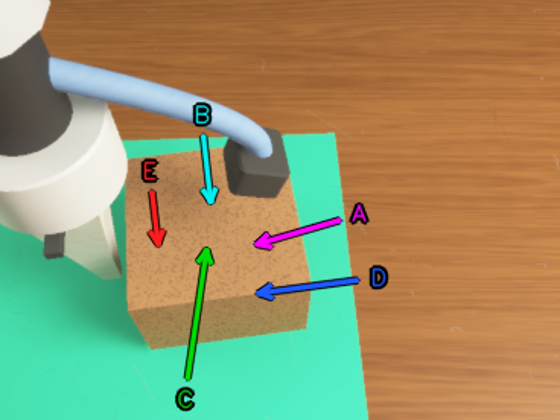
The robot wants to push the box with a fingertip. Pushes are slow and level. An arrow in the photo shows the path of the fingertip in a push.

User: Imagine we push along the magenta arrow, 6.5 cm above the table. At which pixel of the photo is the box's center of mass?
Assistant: (216, 245)

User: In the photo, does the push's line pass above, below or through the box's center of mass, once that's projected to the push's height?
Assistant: Below it

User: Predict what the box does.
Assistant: It slides, and turns clockwise by about 10° (seen from above).
